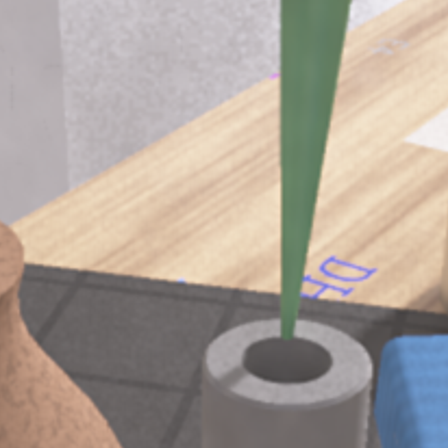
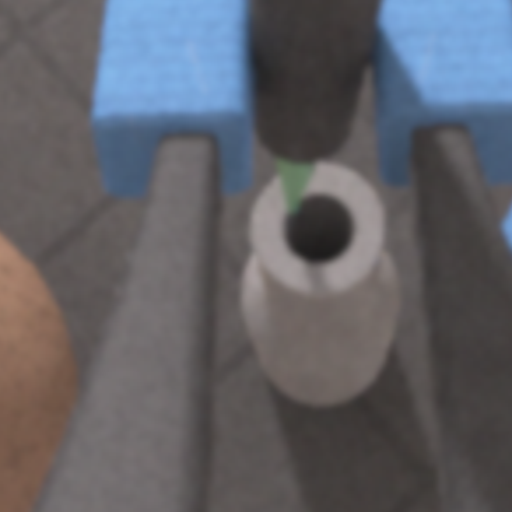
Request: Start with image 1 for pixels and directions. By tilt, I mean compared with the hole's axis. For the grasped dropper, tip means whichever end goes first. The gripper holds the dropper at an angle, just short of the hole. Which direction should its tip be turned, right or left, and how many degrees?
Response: Right, 2 degrees
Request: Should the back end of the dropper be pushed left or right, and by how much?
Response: Left, 2°
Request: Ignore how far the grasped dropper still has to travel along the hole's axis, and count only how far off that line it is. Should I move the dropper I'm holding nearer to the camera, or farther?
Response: I should move it nearer.
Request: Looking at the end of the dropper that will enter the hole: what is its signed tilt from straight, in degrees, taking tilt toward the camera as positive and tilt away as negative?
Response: -3°
